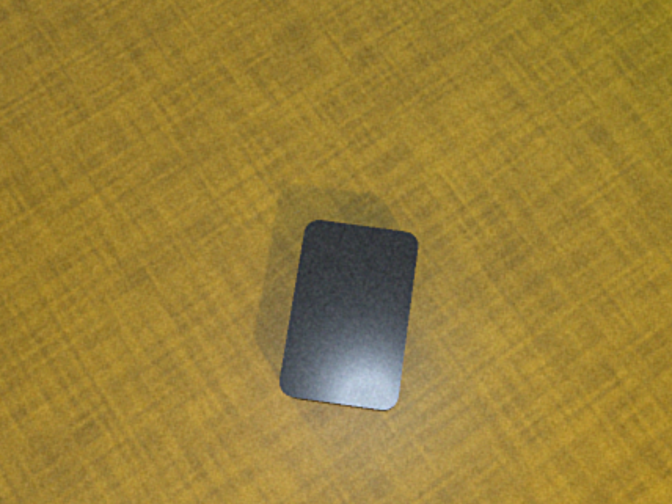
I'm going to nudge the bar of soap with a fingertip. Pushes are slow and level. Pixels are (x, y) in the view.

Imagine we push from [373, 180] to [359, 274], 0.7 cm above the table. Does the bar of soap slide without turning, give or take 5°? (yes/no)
yes
